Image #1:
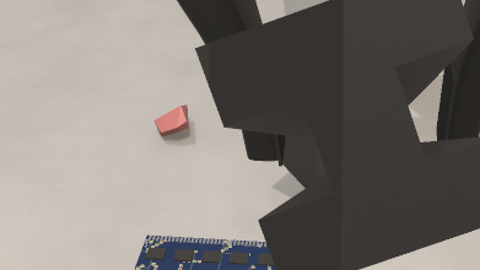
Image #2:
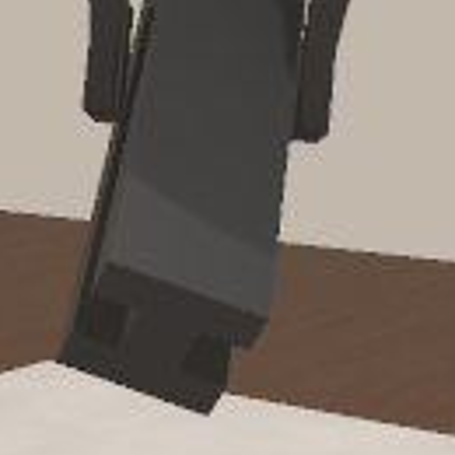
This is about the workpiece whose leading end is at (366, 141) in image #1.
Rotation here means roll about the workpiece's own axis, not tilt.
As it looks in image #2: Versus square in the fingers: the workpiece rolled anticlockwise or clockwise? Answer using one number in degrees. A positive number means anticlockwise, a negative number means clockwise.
-19
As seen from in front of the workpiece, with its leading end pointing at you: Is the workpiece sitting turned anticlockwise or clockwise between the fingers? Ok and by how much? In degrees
19° clockwise
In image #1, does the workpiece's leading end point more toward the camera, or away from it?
Away
